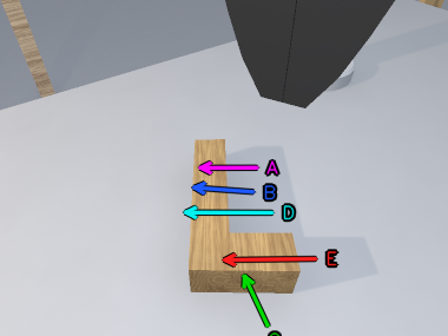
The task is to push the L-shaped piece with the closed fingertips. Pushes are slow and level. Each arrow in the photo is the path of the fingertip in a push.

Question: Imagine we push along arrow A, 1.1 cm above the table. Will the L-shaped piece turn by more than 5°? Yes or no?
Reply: Yes
